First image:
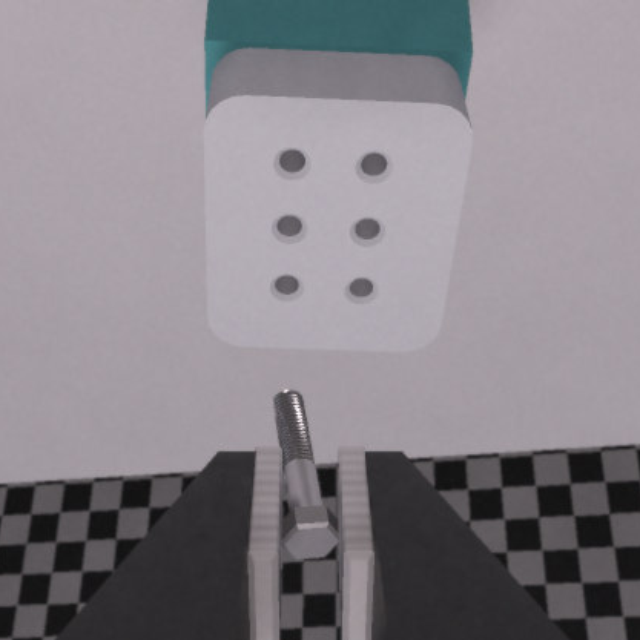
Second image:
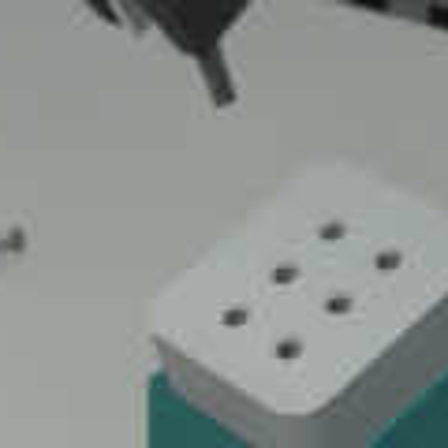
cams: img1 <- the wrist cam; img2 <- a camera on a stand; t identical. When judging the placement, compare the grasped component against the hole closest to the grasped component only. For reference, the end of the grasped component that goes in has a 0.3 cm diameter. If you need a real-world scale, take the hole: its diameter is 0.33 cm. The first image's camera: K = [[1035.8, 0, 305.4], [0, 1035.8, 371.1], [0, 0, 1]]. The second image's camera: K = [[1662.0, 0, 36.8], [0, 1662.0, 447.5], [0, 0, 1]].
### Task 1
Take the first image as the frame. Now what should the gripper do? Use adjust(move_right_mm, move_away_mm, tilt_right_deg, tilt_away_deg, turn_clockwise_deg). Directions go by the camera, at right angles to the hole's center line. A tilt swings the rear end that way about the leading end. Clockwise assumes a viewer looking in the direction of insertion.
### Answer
adjust(0.0, -0.9, -7, -1, 0)
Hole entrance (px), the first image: (292, 164)
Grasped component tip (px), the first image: (287, 399)
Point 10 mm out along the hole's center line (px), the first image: (291, 207)
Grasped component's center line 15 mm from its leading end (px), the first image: (308, 521)
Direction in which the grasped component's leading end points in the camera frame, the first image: [-0.13, -0.68, 0.72]
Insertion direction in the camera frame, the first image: [0.00, -0.66, 0.75]
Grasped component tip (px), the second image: (224, 100)
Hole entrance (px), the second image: (287, 346)
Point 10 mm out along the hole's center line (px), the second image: (273, 296)
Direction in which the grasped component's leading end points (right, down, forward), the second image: [0.36, 0.68, 0.64]
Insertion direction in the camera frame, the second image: [0.30, 0.61, 0.73]
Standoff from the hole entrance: 43 mm
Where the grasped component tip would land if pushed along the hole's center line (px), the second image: (292, 342)
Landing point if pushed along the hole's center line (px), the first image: (292, 169)
